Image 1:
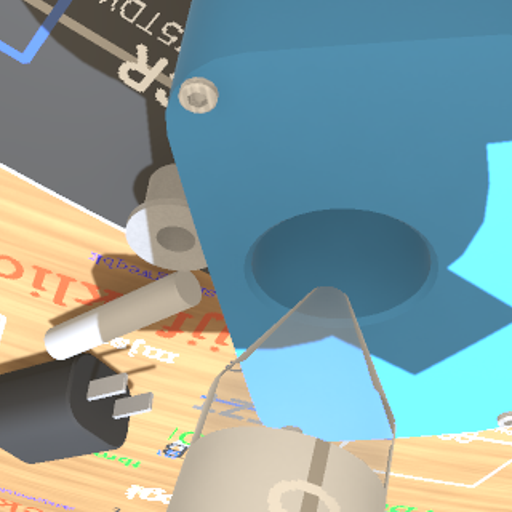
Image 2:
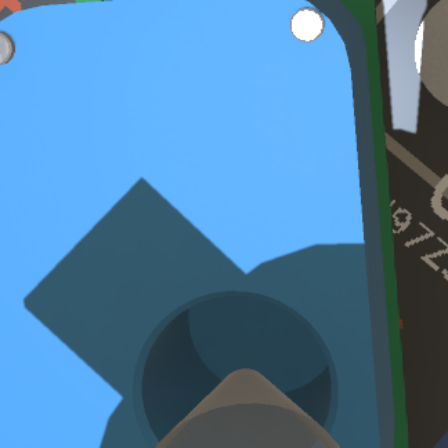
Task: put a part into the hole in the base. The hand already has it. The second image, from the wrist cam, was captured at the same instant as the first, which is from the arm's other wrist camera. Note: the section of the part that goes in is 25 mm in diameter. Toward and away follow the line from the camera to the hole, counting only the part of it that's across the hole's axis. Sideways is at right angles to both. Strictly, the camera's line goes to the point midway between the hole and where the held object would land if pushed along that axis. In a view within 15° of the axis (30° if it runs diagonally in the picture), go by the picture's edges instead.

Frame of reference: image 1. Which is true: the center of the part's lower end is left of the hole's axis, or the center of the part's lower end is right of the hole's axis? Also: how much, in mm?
Left, 1.9 mm
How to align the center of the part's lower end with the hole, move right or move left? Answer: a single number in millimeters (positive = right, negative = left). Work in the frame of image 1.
1.9
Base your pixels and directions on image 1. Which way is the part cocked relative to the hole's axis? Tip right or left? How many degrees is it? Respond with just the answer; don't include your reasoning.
Right, 10°
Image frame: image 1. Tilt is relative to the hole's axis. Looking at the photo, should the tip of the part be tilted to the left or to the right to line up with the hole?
To the left.
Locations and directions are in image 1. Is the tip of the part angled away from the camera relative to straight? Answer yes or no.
yes
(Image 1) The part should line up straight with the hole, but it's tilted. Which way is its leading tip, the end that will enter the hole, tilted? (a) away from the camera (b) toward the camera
a
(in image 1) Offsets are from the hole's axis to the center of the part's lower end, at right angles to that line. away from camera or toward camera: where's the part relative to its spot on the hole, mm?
away from camera, 2.1 mm
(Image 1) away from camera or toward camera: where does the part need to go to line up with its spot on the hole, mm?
toward camera, 2.1 mm
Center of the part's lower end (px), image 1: [328, 301]
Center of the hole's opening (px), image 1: [341, 273]
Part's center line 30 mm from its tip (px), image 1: [289, 464]
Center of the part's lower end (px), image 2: [244, 389]
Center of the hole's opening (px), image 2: [235, 392]
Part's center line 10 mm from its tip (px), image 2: [244, 434]
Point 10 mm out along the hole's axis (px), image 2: [221, 425]
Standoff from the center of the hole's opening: 3.6 mm
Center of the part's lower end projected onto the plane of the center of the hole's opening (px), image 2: [248, 378]
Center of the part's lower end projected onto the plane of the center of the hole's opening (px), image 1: [328, 282]
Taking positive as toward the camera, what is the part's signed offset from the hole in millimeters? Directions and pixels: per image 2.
+2.7 mm
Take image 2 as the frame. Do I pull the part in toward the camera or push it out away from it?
Push it out away from the camera, 2.7 mm.
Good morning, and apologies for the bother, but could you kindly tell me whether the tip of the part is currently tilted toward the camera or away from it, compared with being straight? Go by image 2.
Toward
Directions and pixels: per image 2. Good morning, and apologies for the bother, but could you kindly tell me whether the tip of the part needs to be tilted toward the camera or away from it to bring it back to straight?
Away
